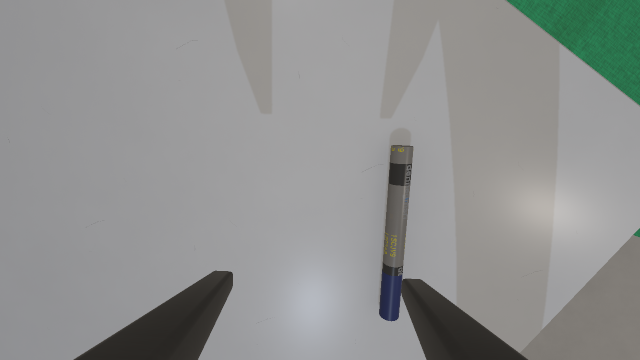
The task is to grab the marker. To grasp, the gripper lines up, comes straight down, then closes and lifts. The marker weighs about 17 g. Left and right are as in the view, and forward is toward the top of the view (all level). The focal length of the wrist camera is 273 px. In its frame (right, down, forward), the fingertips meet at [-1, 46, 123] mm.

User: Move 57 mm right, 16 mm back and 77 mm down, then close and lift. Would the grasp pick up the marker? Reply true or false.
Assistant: false
